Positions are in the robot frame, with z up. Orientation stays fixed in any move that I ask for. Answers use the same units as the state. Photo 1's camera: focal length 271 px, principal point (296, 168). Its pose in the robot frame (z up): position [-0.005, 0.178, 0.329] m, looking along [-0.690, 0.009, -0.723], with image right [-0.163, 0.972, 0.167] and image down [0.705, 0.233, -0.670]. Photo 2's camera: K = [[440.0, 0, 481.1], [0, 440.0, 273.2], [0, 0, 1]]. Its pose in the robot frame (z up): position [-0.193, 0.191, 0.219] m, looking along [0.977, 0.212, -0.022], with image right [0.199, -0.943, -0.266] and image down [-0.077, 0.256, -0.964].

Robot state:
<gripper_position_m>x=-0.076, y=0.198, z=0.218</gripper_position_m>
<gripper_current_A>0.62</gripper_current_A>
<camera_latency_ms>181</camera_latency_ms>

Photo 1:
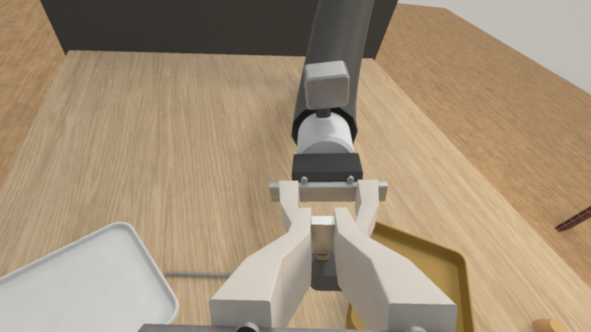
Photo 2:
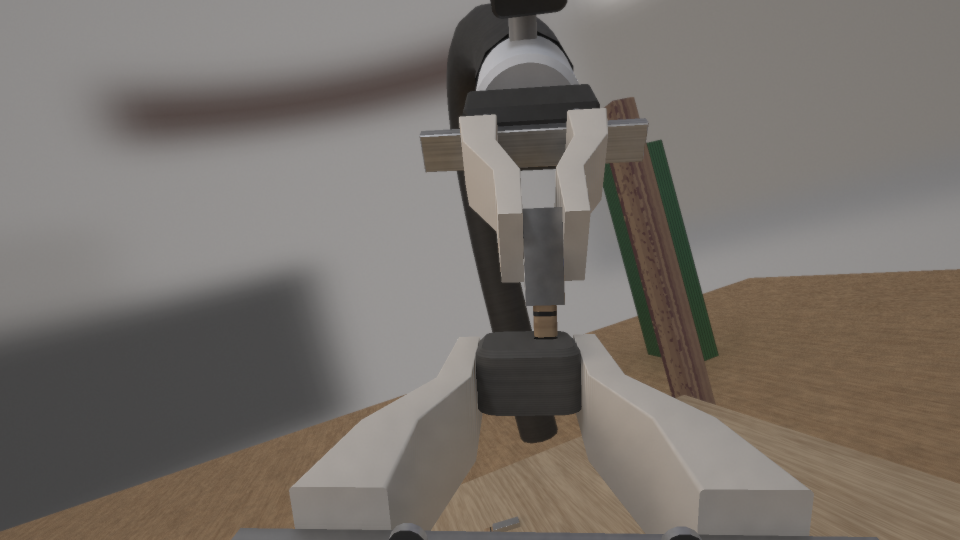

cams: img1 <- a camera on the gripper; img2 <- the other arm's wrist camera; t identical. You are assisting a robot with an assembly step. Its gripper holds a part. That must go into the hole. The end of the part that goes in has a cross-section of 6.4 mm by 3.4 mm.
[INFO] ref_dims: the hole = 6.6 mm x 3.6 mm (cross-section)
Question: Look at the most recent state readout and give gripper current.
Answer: 0.62 A
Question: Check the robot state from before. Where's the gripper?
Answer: x=-0.076, y=0.198, z=0.218
